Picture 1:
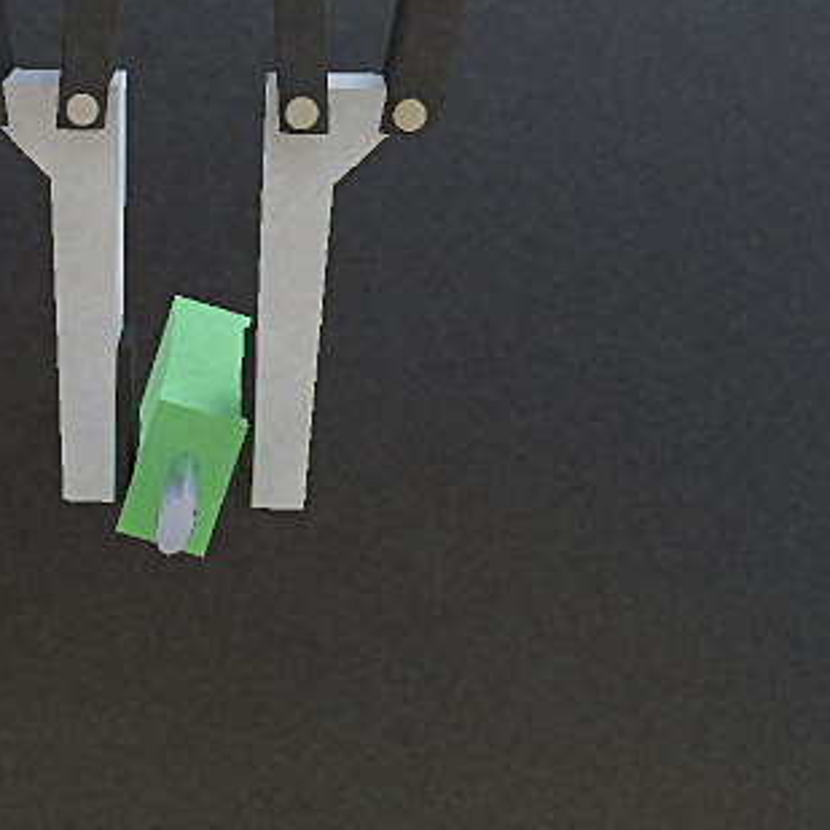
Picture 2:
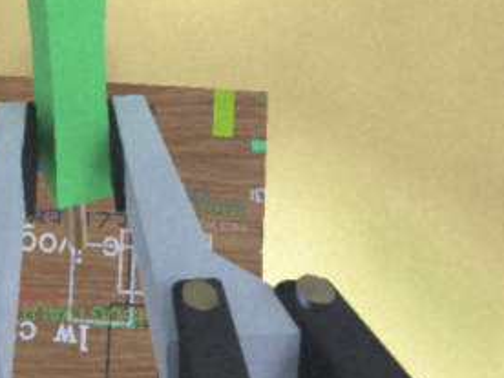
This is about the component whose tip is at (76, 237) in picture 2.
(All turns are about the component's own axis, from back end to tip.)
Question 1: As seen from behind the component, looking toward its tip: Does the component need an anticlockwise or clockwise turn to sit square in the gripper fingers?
Clockwise
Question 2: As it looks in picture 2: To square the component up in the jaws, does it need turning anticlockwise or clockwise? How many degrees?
Clockwise, 16°
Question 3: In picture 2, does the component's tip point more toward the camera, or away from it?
Away
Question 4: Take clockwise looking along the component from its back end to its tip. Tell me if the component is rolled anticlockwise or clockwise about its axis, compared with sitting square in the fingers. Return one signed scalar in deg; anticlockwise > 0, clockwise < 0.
16
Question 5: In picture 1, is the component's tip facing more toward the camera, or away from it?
Toward
